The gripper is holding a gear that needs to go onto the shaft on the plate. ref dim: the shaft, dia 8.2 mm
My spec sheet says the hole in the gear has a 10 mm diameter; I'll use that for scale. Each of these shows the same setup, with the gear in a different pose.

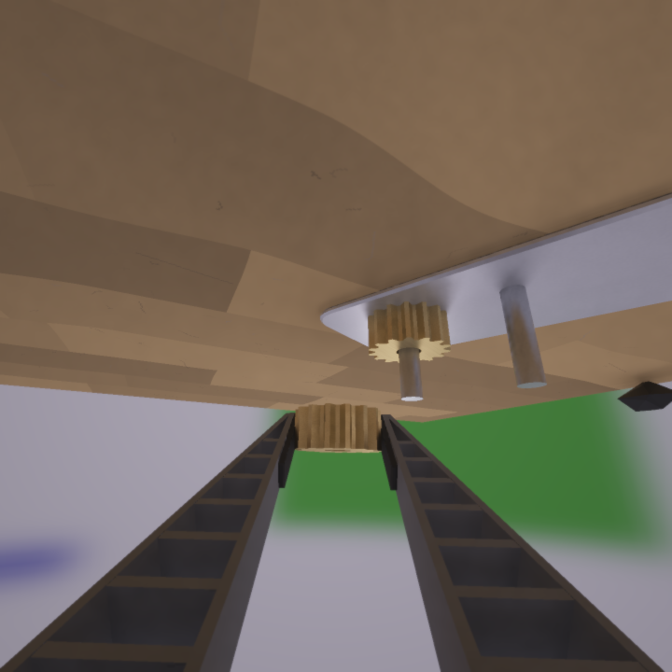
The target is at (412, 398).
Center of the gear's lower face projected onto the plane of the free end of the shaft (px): (338, 398)
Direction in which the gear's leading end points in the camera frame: [0.02, -0.93, 0.38]

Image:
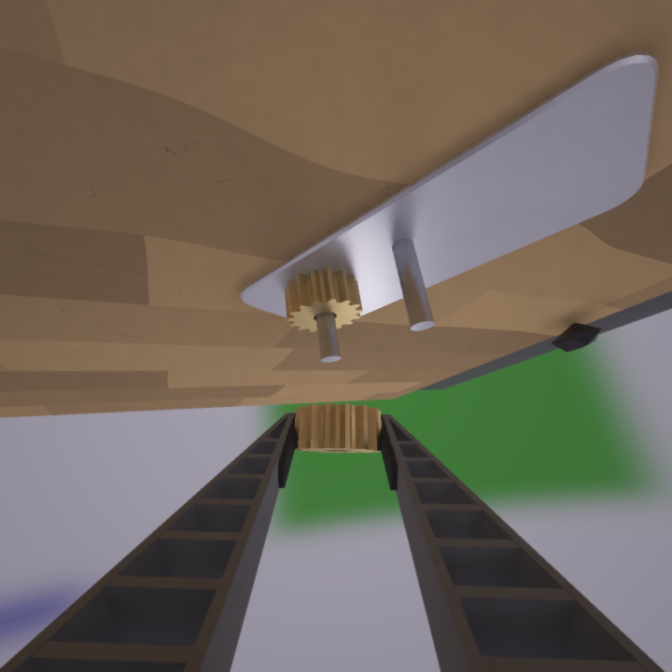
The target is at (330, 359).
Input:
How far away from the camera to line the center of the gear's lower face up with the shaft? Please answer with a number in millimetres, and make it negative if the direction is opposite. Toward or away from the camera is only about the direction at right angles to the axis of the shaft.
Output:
0.1
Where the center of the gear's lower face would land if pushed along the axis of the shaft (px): (330, 359)
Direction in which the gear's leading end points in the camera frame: [0.02, -0.93, 0.38]

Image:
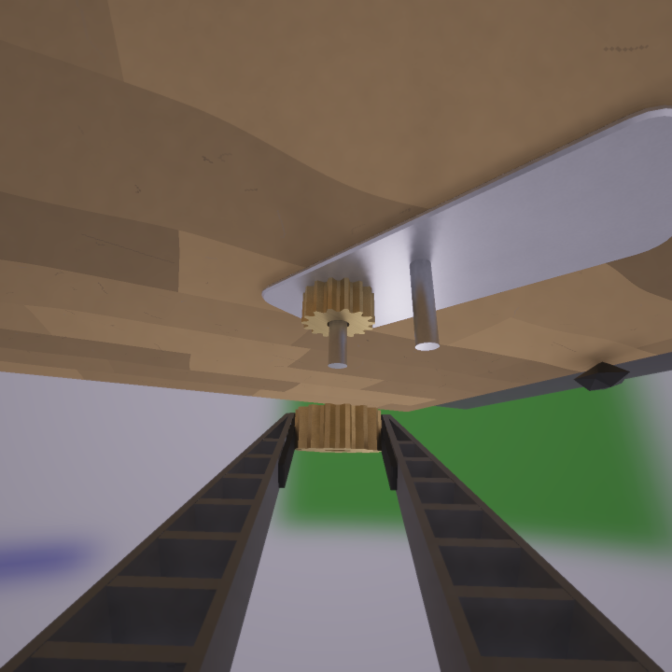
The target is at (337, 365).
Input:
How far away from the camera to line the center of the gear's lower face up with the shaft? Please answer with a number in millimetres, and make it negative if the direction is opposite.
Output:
5.9
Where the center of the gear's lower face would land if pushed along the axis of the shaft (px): (338, 361)
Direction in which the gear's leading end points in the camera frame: [0.02, -0.93, 0.38]

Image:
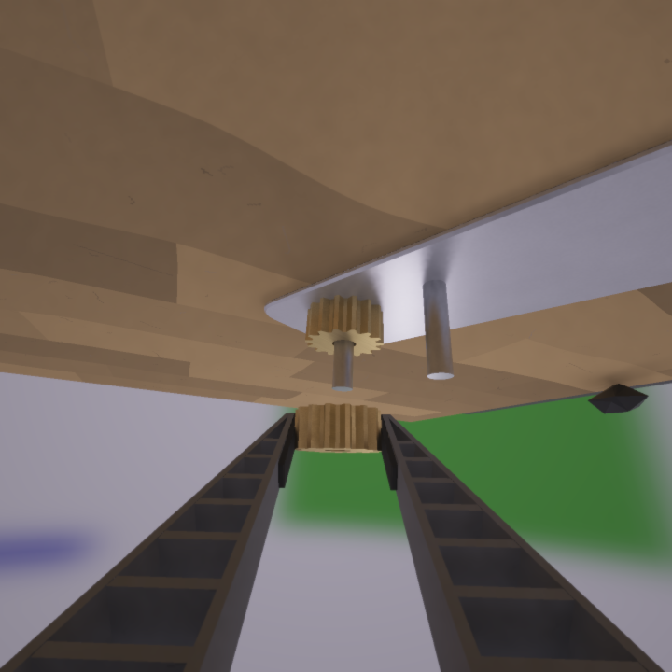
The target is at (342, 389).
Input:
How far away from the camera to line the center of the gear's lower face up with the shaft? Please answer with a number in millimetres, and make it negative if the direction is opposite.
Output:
0.8
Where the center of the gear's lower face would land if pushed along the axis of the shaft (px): (339, 388)
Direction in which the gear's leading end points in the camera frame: [0.02, -0.93, 0.38]

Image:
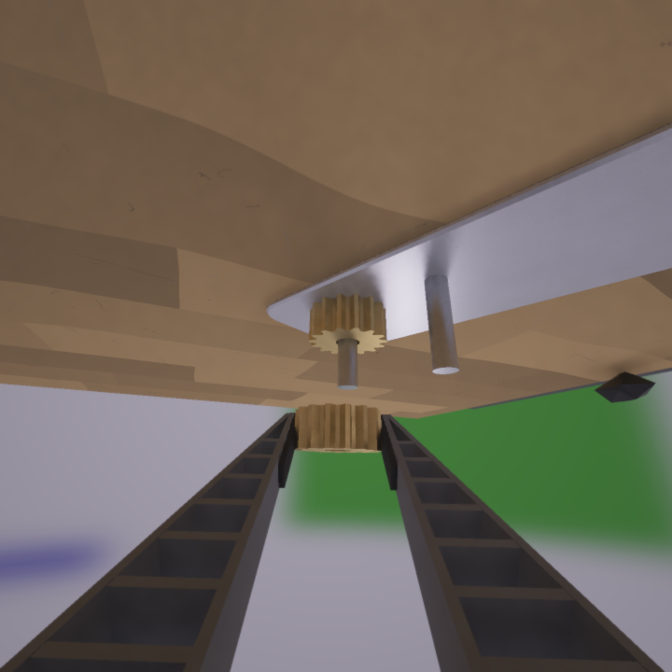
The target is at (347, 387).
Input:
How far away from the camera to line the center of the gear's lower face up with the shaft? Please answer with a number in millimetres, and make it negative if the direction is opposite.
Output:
0.7
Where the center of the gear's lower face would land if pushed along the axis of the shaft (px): (338, 387)
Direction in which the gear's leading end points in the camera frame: [0.02, -0.93, 0.38]

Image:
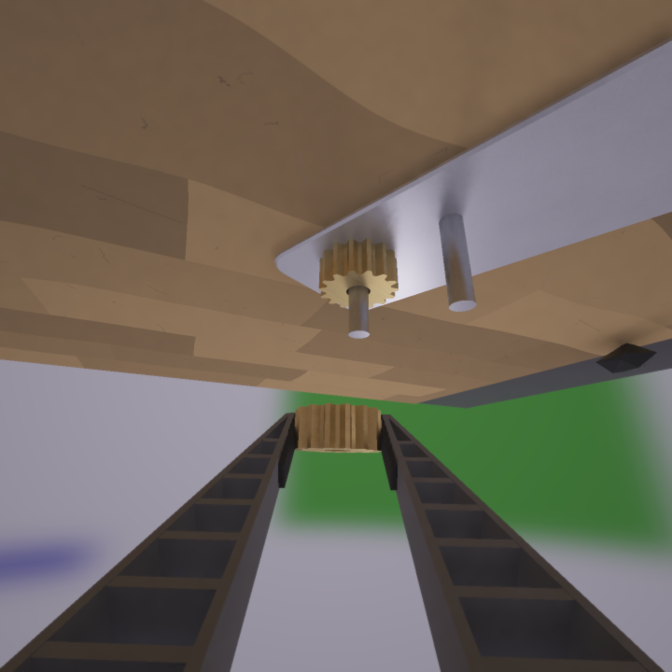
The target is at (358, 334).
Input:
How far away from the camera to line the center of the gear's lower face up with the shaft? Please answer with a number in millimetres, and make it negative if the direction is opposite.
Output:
-9.0
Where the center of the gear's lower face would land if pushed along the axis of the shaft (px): (338, 342)
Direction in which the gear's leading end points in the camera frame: [0.02, -0.93, 0.38]
